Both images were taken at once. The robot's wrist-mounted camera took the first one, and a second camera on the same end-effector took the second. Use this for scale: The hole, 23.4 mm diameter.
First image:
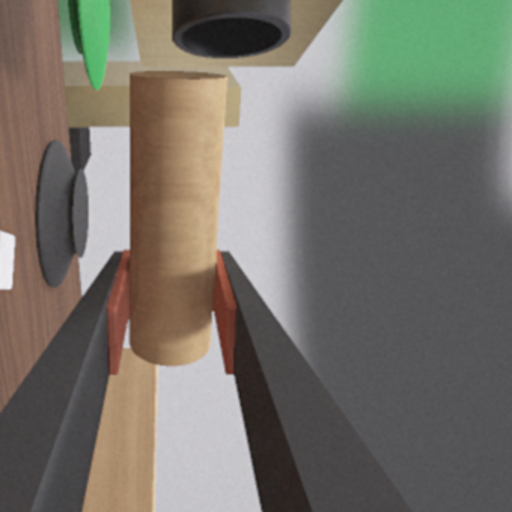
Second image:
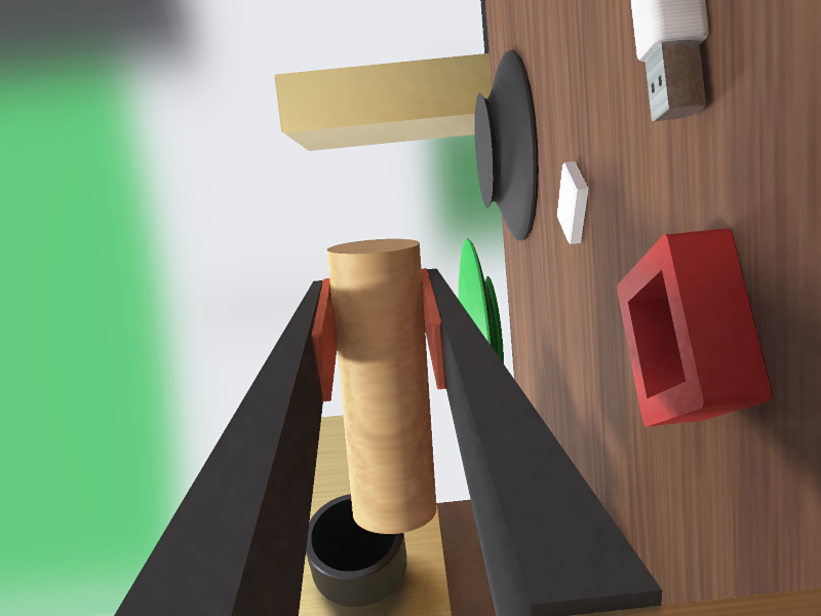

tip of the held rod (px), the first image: [178, 74]
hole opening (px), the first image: [230, 38]
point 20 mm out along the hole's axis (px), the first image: [231, 123]
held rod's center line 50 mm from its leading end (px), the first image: [172, 270]
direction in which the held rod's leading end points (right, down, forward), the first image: [0.03, -0.95, -0.31]
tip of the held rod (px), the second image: [394, 510]
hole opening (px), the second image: [353, 533]
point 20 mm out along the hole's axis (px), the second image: [344, 486]
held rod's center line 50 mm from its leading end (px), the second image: [380, 330]
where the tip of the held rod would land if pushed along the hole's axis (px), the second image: [397, 529]
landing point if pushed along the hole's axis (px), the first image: [178, 38]

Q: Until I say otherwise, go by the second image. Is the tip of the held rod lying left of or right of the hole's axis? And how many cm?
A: right, 1.2 cm

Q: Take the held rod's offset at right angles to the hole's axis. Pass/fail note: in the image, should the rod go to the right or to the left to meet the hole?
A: To the left

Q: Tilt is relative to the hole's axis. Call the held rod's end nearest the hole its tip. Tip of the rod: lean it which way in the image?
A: Right

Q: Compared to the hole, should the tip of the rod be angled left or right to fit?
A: Right.

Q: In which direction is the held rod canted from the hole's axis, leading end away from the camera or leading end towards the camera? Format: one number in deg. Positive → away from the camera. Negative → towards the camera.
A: -22.4

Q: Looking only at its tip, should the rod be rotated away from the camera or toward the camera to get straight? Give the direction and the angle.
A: Away from the camera, 22.4°

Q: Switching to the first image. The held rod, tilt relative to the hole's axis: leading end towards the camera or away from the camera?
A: towards

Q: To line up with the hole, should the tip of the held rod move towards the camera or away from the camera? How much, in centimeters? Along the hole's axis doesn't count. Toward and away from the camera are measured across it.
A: away, 0.1 cm
